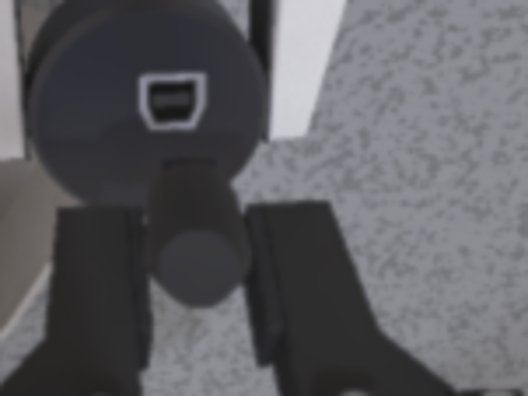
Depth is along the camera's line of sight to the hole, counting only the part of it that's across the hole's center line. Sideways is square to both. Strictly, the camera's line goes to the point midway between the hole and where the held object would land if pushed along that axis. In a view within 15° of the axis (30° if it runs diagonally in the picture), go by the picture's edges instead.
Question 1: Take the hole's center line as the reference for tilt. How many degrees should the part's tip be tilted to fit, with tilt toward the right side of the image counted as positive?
-3.5°
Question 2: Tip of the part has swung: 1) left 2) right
2
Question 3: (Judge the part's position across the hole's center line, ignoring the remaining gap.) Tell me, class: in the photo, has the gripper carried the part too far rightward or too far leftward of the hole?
It has carried it too far leftward.
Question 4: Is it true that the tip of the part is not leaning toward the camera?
Yes
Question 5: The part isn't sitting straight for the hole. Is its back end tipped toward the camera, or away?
Toward
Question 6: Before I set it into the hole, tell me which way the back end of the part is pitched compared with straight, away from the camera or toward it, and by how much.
Toward the camera by 17.6°
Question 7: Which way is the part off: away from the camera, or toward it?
away
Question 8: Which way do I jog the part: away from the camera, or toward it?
toward
